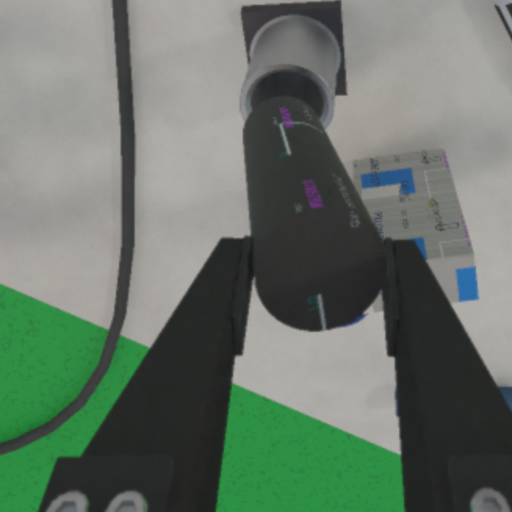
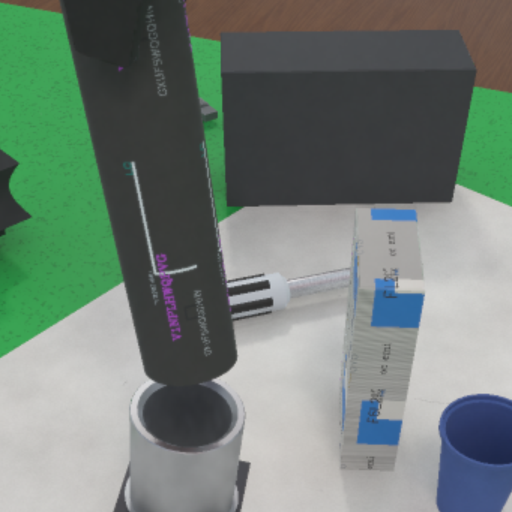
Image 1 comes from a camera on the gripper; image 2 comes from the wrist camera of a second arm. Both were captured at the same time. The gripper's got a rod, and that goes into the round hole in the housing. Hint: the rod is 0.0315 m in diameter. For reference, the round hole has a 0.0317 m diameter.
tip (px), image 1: (282, 134)
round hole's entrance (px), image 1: (286, 106)
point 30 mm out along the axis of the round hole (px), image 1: (280, 145)
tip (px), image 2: (190, 361)
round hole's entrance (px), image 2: (188, 410)
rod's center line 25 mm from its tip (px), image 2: (177, 291)
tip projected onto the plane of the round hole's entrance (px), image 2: (187, 409)
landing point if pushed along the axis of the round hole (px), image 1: (287, 105)
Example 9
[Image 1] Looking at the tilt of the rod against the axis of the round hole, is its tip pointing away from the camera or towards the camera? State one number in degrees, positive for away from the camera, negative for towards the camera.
18
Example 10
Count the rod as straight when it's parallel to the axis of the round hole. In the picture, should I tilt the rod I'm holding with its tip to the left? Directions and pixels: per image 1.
No
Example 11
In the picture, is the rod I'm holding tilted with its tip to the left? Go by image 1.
Yes
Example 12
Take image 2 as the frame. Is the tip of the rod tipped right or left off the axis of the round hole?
right
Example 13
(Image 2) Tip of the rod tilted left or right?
Right
